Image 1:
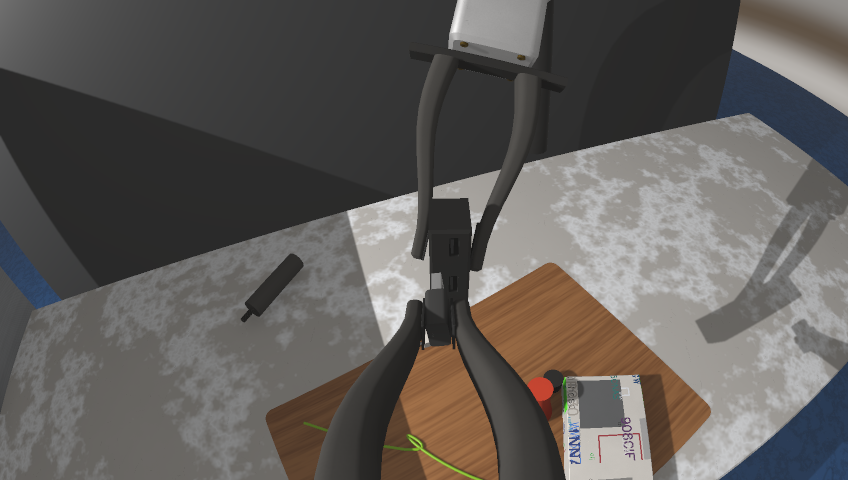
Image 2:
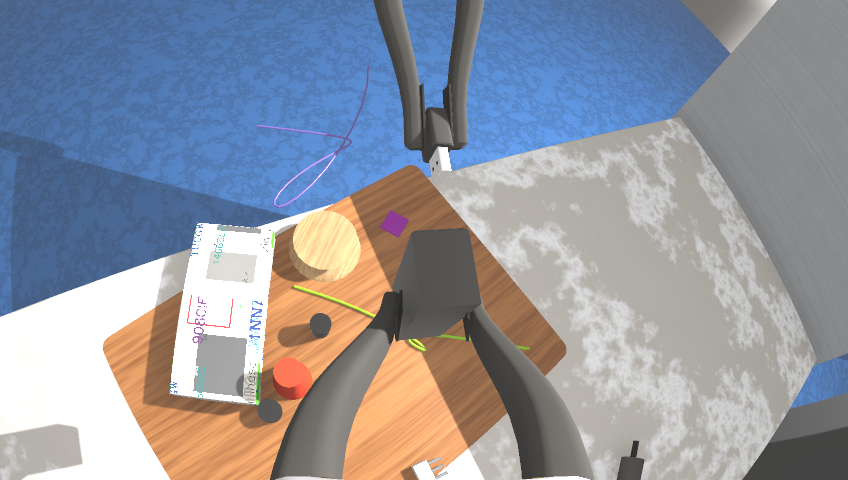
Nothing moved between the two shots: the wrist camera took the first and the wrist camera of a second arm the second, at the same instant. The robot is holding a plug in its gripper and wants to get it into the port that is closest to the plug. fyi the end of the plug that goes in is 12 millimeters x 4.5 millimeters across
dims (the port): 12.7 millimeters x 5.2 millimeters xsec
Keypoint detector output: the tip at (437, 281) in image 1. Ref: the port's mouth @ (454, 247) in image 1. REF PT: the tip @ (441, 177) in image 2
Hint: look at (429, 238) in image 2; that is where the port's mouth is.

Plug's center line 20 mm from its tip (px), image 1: (438, 313)
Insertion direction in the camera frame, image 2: [0.13, 0.92, -0.36]
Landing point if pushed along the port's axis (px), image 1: (437, 245)
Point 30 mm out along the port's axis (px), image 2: (420, 172)
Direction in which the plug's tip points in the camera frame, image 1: [0.00, -0.62, 0.78]
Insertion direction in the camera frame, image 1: [0.00, -0.62, 0.78]
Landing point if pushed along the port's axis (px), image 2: (451, 235)
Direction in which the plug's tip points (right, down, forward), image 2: [0.13, 0.92, -0.36]
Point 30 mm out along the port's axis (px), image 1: (456, 288)
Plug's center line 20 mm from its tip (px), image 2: (435, 139)

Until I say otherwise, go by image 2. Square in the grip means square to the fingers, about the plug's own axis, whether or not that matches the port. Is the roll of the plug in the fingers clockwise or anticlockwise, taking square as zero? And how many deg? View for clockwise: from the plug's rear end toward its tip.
8° anticlockwise

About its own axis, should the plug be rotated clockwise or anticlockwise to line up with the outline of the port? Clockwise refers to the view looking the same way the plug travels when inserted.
Clockwise

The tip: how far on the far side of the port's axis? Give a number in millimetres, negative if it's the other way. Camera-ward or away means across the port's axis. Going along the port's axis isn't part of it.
1.0
